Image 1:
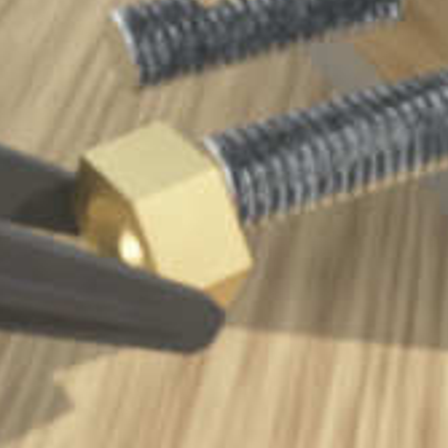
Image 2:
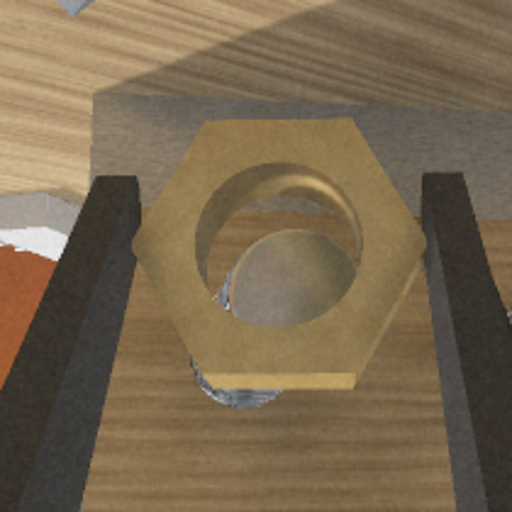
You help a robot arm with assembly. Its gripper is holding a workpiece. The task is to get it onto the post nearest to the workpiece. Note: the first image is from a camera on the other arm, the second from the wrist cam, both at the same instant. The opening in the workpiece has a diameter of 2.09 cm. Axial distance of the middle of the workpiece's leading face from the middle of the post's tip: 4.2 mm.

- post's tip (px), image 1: (212, 186)
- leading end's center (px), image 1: (197, 212)
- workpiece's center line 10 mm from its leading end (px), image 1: (151, 233)
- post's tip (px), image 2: (298, 296)
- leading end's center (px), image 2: (283, 270)
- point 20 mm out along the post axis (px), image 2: (324, 269)
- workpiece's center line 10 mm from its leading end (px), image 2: (280, 254)
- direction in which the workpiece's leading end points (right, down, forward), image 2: [0.03, 0.27, 0.96]
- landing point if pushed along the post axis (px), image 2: (278, 275)
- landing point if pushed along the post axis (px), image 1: (218, 206)
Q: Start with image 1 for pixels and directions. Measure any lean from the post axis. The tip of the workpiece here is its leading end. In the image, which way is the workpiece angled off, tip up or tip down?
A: Tip up
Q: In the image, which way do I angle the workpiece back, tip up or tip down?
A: Tip down
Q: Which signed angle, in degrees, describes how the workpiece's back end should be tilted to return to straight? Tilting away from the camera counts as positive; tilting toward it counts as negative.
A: +8°
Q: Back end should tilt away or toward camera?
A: away
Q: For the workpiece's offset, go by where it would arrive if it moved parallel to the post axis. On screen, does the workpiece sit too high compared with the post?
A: No
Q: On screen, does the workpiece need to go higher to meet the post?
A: Yes
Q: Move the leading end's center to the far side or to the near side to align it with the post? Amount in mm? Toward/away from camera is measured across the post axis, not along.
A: far side, 0.4 mm
